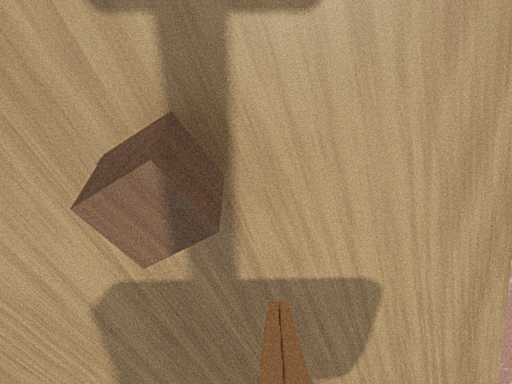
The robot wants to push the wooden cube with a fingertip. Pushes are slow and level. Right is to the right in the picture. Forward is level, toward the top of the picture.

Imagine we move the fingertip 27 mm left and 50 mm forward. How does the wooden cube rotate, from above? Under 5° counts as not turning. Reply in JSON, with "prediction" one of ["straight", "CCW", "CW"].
{"prediction": "CCW"}

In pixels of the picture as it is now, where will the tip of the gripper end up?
(180, 184)

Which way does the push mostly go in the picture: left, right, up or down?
up

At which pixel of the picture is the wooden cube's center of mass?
(157, 190)

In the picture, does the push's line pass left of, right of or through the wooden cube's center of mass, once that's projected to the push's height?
Right of it

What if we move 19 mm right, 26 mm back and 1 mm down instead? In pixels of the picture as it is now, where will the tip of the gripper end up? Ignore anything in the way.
(325, 342)

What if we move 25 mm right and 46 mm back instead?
(335, 372)

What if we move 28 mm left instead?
(193, 305)

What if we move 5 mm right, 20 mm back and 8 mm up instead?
(292, 358)
